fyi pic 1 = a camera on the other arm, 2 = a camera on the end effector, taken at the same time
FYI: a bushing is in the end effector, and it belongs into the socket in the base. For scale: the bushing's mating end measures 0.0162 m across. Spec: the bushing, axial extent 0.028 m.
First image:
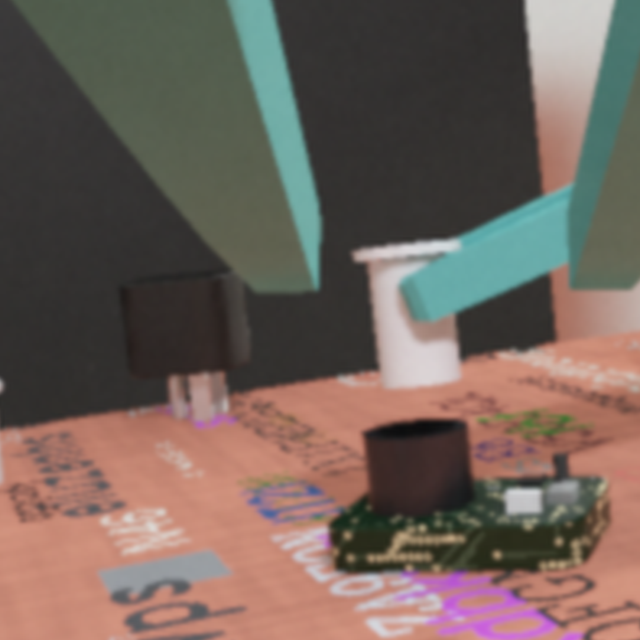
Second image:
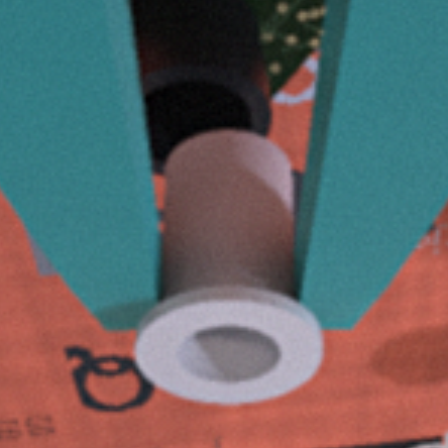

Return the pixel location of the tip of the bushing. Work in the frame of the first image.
[421, 382]

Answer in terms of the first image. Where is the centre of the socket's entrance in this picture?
[415, 428]

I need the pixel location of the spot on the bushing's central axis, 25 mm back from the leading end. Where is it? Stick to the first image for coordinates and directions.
[408, 259]

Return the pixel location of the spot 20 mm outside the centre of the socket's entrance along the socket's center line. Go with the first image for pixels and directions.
[405, 332]

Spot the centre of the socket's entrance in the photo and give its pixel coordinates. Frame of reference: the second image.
[189, 124]

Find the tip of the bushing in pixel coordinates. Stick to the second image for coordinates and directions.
[228, 173]

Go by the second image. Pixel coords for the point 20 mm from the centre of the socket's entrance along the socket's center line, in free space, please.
[201, 244]

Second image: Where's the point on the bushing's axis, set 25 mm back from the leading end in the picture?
[228, 335]

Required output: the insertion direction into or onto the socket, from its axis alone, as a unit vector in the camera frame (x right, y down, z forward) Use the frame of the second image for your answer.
[-0.09, -0.83, 0.54]

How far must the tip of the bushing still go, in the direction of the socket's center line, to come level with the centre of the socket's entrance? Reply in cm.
1.00 cm

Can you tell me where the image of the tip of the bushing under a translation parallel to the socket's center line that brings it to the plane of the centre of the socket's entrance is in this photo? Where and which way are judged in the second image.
[221, 116]

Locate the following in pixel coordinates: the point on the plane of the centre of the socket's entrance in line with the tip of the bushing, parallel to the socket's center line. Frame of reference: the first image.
[426, 430]

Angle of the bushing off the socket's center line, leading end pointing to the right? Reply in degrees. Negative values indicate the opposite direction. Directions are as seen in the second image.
5

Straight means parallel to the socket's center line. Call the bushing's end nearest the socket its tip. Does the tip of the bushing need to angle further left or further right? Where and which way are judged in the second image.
Further left

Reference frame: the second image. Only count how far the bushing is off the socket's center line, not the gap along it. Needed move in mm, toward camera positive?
-1.0 mm
